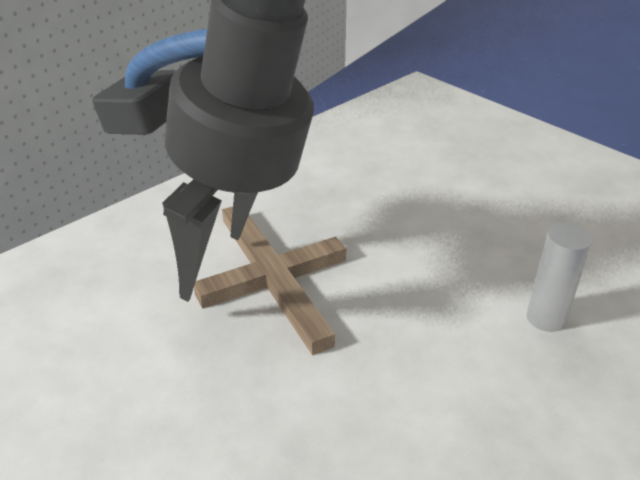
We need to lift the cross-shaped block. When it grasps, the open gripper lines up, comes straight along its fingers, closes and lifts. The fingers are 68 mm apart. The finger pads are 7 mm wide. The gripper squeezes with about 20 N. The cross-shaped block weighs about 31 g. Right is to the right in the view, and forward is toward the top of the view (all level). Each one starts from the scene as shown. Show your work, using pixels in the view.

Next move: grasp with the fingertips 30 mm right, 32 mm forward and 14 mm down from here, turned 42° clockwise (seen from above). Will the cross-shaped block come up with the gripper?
Open fingertips: (216, 266) and (300, 240)
Their height above the table: 7 mm
Way in: clear.
The fingers overlap it by 6 mm from their tips.
Width at the pads: 15 mm
Once gripped, the pads press on it head-on.
Weight: about 31 g
Center of mass: (272, 270)
The pads can hold that.
Answer: Yes.

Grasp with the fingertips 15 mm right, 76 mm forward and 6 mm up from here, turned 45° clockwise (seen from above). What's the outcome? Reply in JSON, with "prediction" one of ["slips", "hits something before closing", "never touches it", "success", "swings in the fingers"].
Open fingertips: (199, 208) and (283, 188)
Their height above the table: 27 mm
Way in: clear.
Between the pads: nothing. They close 15 mm short of it.
Answer: {"prediction": "never touches it"}

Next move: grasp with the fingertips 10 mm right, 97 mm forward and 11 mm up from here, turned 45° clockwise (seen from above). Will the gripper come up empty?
Open fingertips: (195, 187) and (277, 168)
Their height above the table: 33 mm
Way in: clear.
Between the pads: nothing. They close 77 mm to the side of it.
Answer: Yes

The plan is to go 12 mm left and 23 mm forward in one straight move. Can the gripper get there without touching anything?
Path of the gripper's tip: (211, 267) to (198, 246)
Height above the table: 22 mm to 22 mm
Nothing is in the way.
Answer: Yes.

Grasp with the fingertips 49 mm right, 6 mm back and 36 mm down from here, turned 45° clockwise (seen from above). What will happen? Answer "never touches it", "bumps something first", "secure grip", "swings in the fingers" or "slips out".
Open fingertips: (237, 324) and (326, 298)
Their height above the table: -15 mm
Way in: a finger hits the table at (236, 316).
Answer: bumps something first

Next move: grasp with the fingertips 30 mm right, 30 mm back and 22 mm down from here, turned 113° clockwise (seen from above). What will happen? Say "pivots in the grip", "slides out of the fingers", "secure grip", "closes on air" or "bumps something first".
Open fingertips: (222, 296) and (287, 346)
Their height above the table: 0 mm
Way in: a finger hits the cross-shaped block at (212, 286).
Answer: bumps something first

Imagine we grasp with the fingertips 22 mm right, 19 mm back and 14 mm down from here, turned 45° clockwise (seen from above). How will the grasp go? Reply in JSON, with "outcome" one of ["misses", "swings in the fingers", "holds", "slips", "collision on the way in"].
Open fingertips: (192, 314) and (288, 287)
Their height above the table: 8 mm
Way in: a finger hits the cross-shaped block at (292, 285).
Answer: {"outcome": "collision on the way in"}
